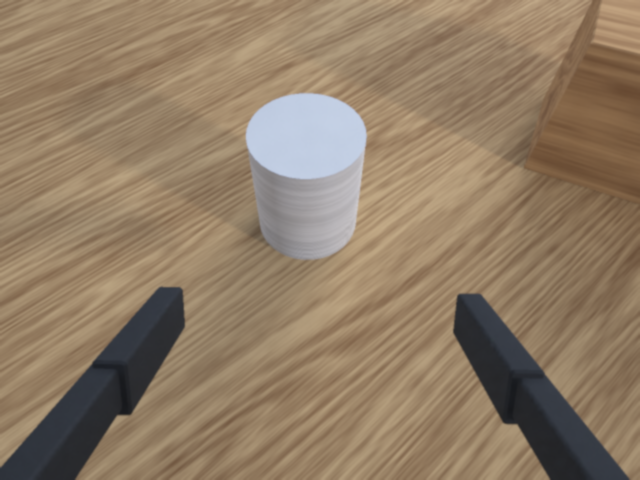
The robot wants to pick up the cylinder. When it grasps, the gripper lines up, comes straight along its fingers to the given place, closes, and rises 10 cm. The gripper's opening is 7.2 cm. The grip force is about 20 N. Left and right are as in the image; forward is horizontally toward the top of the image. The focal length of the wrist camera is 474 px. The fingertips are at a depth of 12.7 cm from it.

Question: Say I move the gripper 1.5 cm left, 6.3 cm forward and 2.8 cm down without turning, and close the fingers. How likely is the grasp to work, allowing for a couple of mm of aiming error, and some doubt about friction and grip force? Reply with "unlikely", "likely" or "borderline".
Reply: borderline

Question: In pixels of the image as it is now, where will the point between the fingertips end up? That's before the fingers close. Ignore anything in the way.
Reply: (279, 194)

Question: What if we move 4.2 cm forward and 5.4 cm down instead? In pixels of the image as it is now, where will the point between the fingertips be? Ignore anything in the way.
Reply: (317, 273)

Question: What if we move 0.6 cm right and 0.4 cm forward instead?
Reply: (341, 296)

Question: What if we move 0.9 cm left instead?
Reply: (286, 310)

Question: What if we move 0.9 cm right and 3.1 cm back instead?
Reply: (358, 435)

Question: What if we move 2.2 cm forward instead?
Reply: (320, 242)

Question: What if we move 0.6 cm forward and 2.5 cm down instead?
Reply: (318, 325)

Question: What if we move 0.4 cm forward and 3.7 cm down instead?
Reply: (318, 345)
